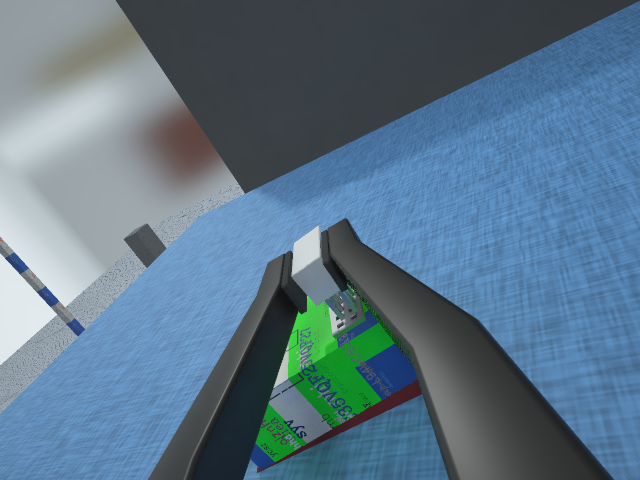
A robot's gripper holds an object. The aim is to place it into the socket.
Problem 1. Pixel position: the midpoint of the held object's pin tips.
(347, 299)

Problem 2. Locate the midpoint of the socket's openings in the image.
(344, 305)

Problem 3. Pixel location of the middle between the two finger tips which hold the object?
(314, 253)

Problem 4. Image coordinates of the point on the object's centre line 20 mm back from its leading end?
(311, 256)

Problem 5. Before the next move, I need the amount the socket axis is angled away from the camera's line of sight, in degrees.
63°

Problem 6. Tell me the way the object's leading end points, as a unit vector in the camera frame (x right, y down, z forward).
[0.60, 0.73, 0.32]

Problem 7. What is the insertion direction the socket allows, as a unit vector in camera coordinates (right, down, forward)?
[0.58, 0.74, 0.33]

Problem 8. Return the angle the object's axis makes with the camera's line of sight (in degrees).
64°

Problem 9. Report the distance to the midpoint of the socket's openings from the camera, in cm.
16.4 cm

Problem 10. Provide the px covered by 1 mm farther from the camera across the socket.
1.3

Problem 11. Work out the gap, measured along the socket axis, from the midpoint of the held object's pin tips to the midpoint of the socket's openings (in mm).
1 mm

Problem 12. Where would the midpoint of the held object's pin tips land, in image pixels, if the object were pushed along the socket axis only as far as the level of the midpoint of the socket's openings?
(349, 301)

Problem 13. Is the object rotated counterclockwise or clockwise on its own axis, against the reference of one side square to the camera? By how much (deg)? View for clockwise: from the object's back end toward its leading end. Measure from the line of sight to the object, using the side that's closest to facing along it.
Clockwise, 15°

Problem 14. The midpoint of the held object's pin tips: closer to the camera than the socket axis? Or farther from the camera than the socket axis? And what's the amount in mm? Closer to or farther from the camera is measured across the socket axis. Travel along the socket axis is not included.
0 mm

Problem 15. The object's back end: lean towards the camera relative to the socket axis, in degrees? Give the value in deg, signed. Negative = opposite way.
-1

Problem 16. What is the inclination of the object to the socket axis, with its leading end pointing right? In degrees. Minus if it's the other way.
1

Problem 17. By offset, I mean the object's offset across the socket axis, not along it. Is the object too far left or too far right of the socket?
right

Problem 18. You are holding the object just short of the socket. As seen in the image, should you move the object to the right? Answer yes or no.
No
